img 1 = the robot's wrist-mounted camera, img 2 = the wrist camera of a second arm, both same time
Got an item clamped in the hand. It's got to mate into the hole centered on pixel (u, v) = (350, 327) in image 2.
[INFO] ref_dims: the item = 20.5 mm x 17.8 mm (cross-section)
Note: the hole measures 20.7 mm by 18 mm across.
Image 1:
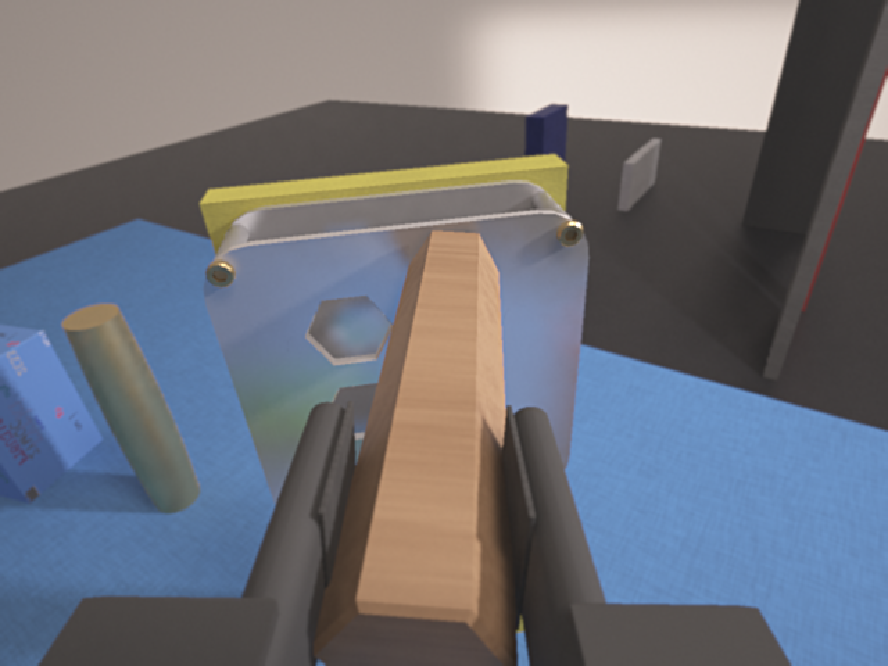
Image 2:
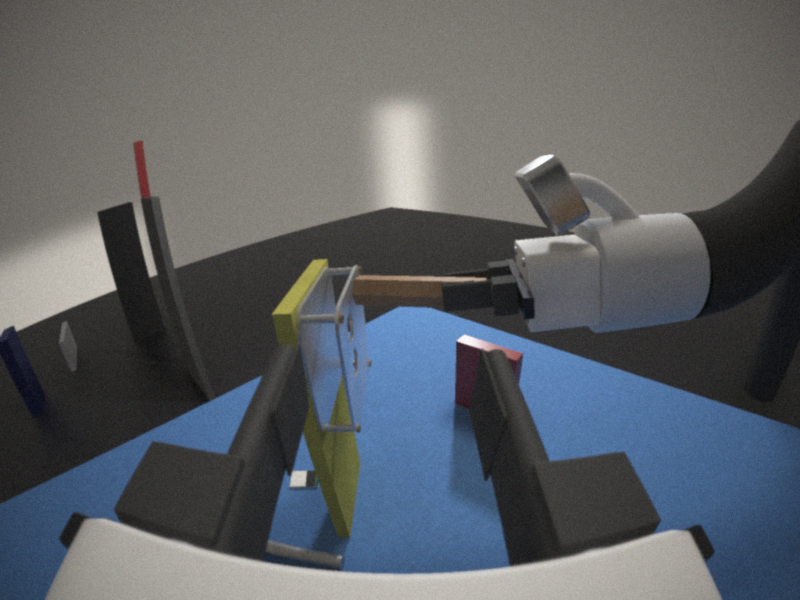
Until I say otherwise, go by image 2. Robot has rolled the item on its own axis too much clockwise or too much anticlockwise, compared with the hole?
clockwise

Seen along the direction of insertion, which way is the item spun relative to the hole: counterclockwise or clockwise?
It's spun clockwise.

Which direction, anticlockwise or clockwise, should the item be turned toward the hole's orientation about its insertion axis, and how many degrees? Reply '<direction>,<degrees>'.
anticlockwise,6

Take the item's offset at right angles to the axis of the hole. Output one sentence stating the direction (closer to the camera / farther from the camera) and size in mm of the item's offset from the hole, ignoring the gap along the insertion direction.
The item is 17.2 mm farther from the camera.

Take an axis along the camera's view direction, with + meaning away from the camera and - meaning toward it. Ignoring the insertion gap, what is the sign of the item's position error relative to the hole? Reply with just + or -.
+

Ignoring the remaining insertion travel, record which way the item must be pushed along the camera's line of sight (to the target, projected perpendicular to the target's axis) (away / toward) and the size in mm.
Toward, 17.2 mm

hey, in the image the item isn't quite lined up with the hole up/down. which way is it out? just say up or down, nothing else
up

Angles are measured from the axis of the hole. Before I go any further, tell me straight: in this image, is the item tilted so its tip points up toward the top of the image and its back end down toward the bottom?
Yes

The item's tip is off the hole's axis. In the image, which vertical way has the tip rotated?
Up

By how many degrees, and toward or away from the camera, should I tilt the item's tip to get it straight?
11 degrees, toward the camera.

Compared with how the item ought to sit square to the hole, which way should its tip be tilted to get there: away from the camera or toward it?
Toward it
